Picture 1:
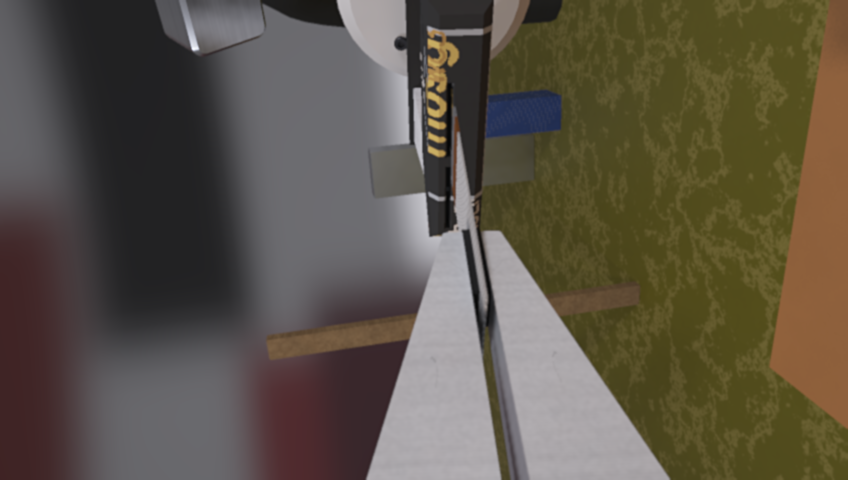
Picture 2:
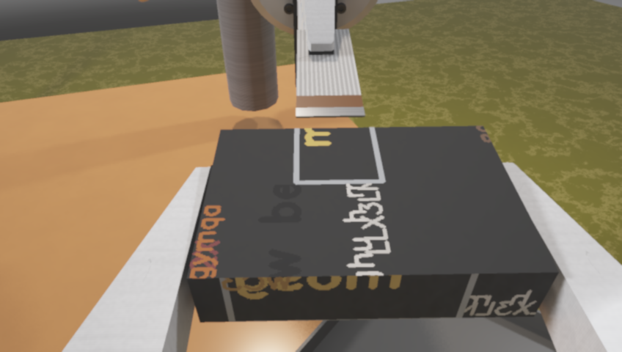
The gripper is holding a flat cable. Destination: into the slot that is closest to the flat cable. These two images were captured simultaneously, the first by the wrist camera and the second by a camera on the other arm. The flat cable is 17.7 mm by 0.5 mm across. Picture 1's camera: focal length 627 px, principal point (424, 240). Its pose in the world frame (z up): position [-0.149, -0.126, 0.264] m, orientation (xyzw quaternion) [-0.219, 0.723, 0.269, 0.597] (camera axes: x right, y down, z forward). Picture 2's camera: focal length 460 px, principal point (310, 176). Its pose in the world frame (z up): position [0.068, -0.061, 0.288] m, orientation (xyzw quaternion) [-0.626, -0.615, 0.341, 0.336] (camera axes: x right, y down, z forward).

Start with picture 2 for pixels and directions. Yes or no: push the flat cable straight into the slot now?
Yes. It's lined up and straight, so push it straight in.
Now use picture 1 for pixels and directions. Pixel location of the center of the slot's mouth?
(449, 122)
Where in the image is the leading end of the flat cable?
(453, 144)
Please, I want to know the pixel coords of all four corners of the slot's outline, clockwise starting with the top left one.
(447, 83), (453, 83), (451, 157), (446, 157)
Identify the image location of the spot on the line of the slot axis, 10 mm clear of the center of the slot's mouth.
(453, 146)
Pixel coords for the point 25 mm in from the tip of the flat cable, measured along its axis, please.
(464, 218)
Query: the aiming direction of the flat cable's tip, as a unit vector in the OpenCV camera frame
[-0.05, -0.65, 0.76]
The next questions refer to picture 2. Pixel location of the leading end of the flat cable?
(330, 116)
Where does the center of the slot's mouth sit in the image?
(332, 138)
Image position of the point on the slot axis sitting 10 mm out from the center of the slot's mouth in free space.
(330, 115)
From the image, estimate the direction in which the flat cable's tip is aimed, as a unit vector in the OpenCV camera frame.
[0.02, 0.66, -0.75]
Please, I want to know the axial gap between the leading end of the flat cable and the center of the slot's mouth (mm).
9.3 mm
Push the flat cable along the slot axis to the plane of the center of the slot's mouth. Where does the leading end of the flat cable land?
(332, 138)
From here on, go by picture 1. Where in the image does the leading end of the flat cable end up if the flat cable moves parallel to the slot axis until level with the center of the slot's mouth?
(449, 122)
